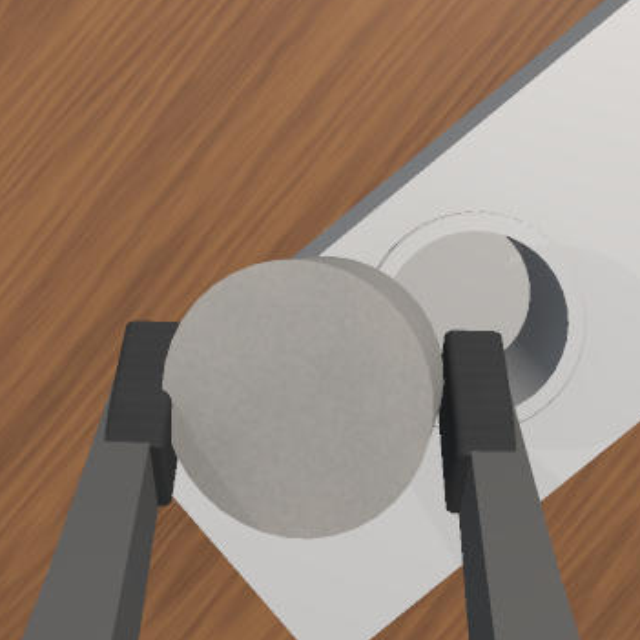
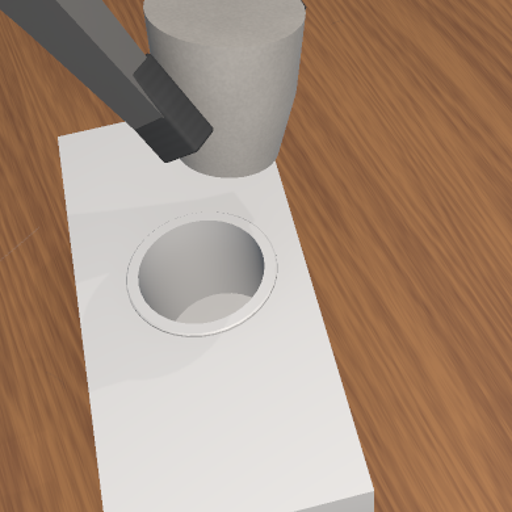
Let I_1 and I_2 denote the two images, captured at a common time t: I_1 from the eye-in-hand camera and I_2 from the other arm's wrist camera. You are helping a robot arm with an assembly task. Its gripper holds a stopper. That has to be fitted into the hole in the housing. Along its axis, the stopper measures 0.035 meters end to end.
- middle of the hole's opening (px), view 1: (475, 324)
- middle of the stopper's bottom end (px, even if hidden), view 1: (353, 351)
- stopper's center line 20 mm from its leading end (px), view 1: (322, 376)
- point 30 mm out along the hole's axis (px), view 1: (504, 361)
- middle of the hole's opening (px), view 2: (201, 270)
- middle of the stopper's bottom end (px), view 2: (227, 147)
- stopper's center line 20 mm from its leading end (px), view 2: (226, 72)
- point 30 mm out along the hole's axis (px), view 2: (175, 192)
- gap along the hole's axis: 23.2 mm
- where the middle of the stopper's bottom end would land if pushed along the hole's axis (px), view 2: (241, 209)
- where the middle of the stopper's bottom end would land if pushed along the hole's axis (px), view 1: (349, 324)
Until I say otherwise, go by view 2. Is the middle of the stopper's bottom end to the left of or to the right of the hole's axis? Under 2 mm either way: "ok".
right
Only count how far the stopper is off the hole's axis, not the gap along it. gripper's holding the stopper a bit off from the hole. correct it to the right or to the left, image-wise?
to the left
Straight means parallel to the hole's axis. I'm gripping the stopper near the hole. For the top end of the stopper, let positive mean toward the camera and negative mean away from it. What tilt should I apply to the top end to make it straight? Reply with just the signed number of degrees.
9
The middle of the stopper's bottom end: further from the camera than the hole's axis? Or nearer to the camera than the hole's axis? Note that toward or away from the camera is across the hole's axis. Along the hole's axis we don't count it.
further
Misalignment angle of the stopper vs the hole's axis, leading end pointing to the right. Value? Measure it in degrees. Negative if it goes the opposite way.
-11
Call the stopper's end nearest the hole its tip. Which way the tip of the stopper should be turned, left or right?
It should be turned to the right.
